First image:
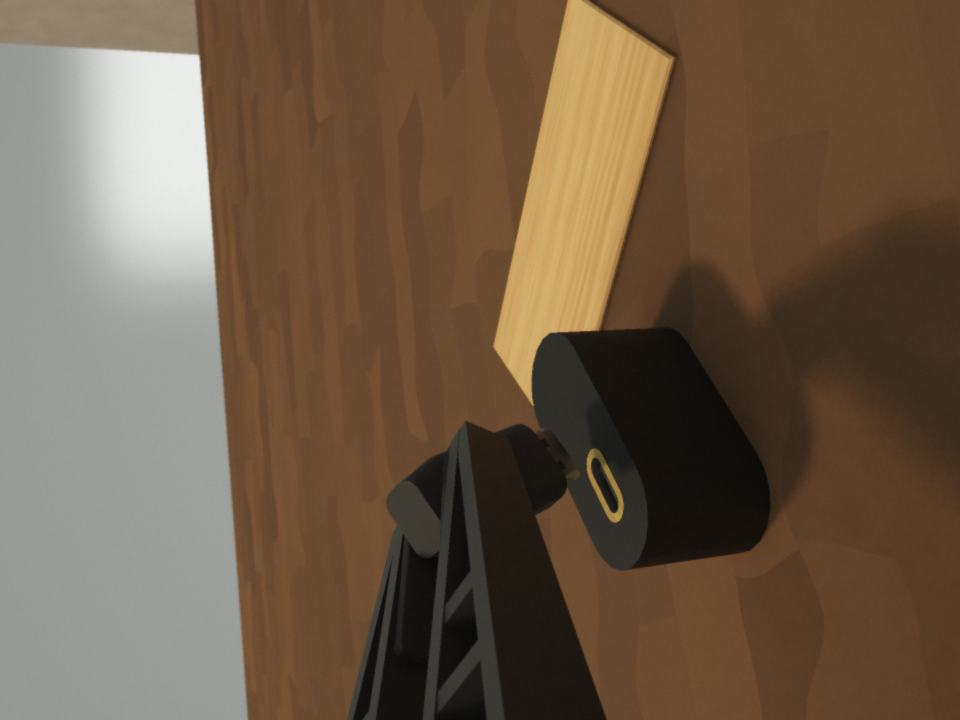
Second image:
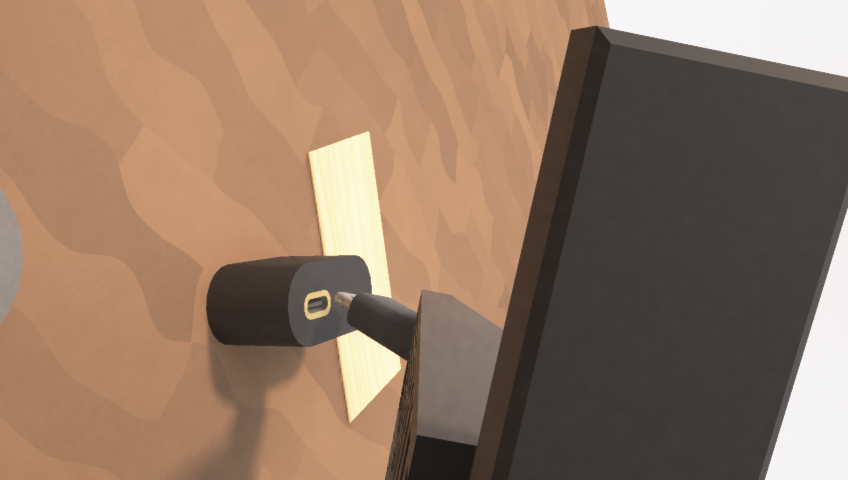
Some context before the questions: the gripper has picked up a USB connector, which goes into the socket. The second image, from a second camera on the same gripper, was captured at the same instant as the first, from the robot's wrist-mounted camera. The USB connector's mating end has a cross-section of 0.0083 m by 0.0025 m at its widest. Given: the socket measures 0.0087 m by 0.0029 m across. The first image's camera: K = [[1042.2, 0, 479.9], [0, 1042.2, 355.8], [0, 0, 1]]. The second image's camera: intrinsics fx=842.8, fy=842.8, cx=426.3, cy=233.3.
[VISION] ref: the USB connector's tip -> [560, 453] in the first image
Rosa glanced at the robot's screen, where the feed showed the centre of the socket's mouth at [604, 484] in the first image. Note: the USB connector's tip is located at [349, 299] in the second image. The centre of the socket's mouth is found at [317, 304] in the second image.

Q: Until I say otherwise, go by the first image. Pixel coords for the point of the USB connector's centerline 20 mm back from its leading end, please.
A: [474, 492]
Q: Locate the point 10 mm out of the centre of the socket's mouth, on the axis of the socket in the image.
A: [537, 492]
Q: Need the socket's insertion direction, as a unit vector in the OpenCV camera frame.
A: [0.92, -0.05, 0.39]
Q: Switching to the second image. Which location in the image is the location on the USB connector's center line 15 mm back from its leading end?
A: [393, 324]
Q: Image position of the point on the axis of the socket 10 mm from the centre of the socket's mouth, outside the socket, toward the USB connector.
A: [362, 304]
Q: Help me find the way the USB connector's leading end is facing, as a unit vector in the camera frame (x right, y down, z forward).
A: [-0.64, -0.28, 0.72]
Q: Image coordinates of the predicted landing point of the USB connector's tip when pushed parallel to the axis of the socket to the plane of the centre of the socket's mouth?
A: [331, 298]
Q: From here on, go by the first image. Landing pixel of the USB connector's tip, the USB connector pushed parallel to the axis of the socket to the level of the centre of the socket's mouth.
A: [586, 450]
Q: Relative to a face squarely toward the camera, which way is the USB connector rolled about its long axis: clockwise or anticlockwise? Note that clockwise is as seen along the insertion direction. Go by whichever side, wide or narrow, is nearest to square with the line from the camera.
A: Anticlockwise
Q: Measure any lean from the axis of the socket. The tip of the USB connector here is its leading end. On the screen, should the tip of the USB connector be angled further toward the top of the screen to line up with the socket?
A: No
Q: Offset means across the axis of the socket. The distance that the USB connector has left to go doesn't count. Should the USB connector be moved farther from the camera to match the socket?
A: No
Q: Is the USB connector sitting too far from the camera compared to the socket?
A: Yes
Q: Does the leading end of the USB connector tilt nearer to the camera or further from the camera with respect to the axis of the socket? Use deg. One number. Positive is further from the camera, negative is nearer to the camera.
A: 30
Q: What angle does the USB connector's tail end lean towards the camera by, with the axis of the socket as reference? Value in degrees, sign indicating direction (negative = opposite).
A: 30
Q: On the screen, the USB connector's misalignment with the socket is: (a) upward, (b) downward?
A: (a) upward
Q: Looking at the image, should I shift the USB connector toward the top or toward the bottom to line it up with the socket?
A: Shift it toward the bottom of the image.
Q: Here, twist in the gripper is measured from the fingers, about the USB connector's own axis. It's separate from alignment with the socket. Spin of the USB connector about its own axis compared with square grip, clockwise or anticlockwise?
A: Clockwise
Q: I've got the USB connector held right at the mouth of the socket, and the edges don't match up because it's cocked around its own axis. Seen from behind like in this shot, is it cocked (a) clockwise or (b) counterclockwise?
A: a
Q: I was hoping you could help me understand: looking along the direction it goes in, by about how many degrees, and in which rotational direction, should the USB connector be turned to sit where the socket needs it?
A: 11° counterclockwise
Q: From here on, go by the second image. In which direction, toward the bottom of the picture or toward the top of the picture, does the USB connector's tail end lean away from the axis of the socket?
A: Down
